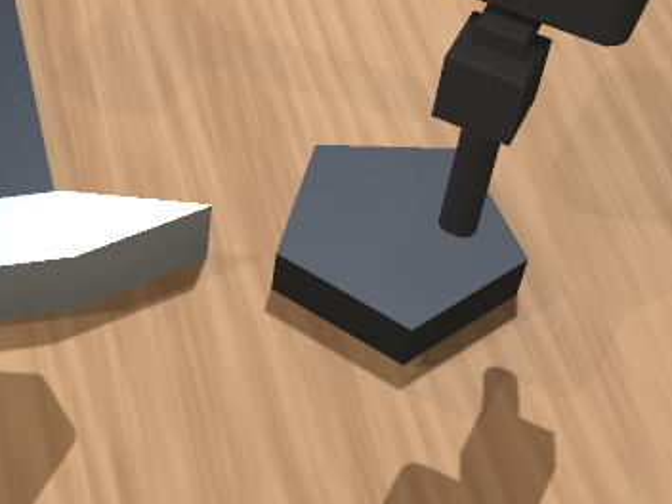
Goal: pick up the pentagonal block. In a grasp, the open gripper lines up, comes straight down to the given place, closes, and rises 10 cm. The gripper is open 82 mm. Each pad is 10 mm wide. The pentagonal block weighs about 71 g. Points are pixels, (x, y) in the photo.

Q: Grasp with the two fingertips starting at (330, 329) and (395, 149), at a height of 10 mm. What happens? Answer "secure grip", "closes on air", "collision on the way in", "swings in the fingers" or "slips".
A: secure grip
